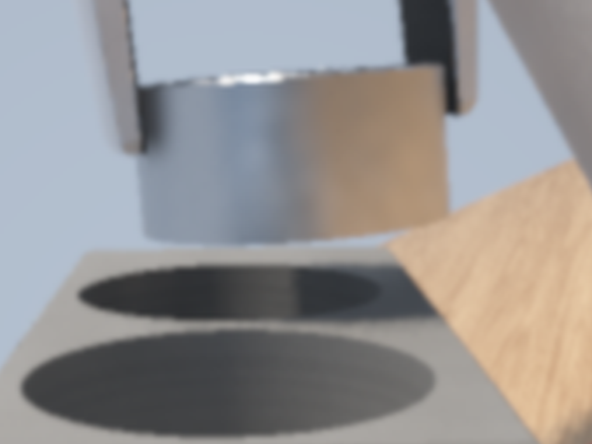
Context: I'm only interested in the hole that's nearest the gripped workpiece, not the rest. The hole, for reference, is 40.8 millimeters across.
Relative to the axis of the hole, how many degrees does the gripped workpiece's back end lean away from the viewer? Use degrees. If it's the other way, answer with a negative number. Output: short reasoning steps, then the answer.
If it were straight, the gripped workpiece would be seen about 82° from end-on
It's seen about 82° from end-on
Its back end leans 82 - 82 = 0°
Answer: 0
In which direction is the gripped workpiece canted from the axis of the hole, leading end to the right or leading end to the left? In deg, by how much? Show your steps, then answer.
Leading end at (296, 220)
10 mm back along its center line: (290, 144)
If it were straight, that would be at (295, 144)
The difference has a component of 4.9 px to the left
At about 7.75 px/mm, that's 4.9 / 7.75 = 0.6 mm
Its back end leans asin(0.6 / 10) = 3° that way, so its leading end points to the right
Answer: 3° right
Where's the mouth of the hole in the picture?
(229, 289)
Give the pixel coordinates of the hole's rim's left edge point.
(78, 291)
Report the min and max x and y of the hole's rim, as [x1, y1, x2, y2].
[76, 263, 382, 321]
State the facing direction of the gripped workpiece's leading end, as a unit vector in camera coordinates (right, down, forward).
[0.08, 0.96, 0.29]
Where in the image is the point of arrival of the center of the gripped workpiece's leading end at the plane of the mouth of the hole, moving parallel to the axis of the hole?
(296, 291)
